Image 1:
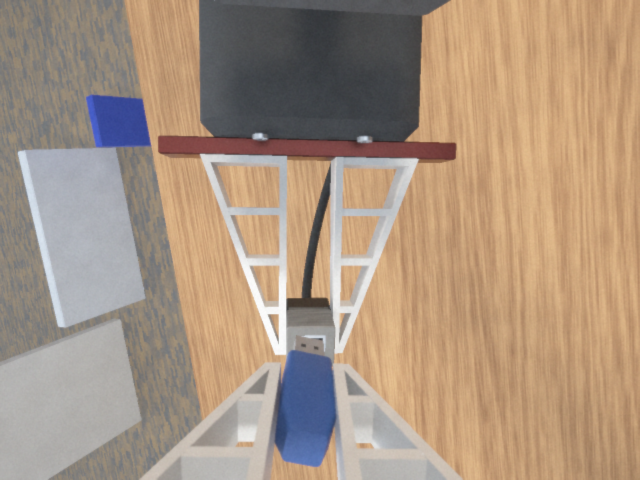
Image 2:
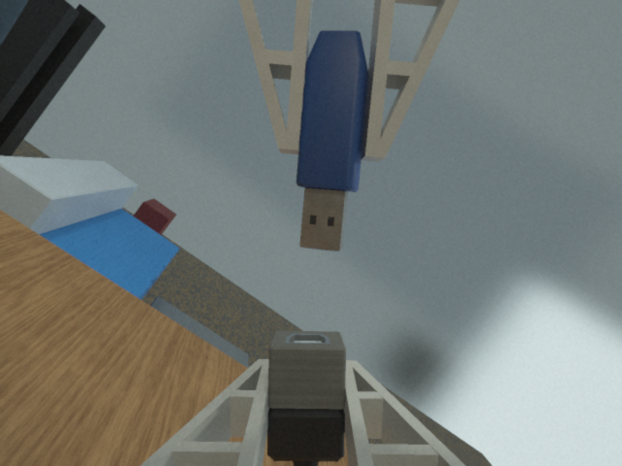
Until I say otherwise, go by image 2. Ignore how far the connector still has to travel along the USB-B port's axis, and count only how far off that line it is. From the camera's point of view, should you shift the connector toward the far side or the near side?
The far side

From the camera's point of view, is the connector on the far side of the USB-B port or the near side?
The near side

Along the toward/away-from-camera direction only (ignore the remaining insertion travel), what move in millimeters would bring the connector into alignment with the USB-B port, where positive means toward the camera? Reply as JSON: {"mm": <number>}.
{"mm": -12.4}

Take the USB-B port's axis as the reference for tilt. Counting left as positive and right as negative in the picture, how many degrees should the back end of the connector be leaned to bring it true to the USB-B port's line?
4°

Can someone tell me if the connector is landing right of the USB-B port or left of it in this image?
It's landing right of it.

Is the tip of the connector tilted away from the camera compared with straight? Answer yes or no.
yes

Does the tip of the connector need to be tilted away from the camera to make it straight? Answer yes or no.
no

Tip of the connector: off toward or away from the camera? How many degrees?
Away, 4°
